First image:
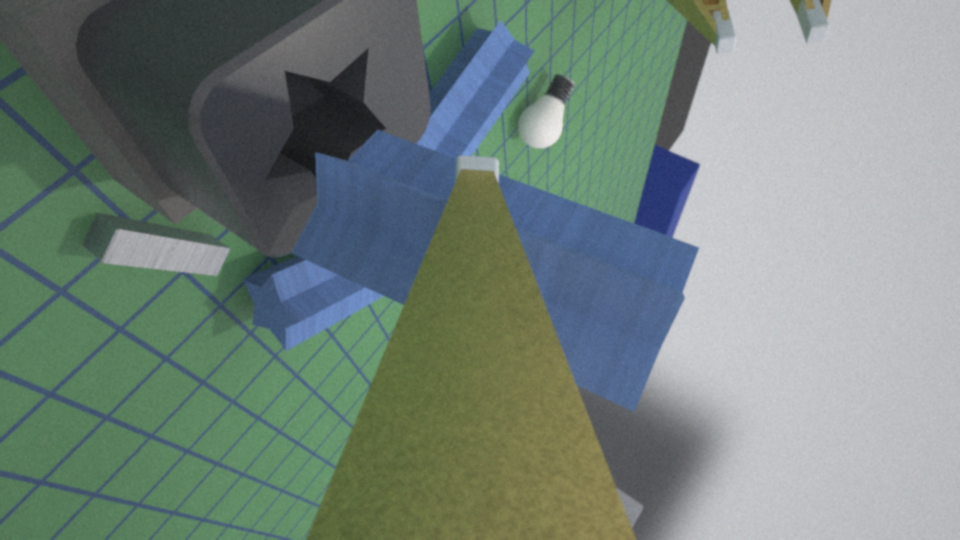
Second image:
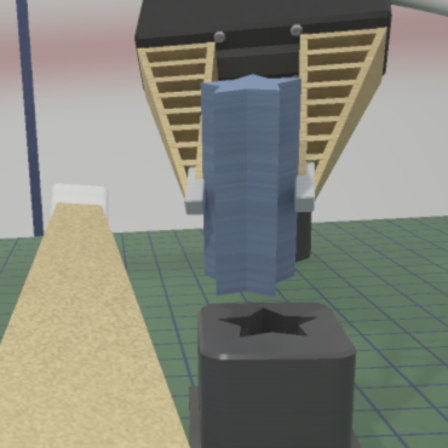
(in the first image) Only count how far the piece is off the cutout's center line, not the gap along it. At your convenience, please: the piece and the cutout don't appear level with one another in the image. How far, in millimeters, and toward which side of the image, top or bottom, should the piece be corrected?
Toward the top, 14.3 mm
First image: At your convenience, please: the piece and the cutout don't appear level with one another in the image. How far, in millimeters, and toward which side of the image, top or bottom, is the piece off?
Toward the bottom, 14.3 mm
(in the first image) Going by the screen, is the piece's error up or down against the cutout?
The error is down on the screen.
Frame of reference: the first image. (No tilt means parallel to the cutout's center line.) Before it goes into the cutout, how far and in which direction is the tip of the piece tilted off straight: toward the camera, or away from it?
5.1° toward the camera
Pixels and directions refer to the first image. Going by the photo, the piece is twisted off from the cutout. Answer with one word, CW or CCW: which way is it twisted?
CW
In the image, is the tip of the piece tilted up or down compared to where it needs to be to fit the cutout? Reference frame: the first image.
down
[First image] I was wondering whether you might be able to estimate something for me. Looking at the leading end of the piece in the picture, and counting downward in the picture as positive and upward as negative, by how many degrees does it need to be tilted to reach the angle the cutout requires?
-7.0°
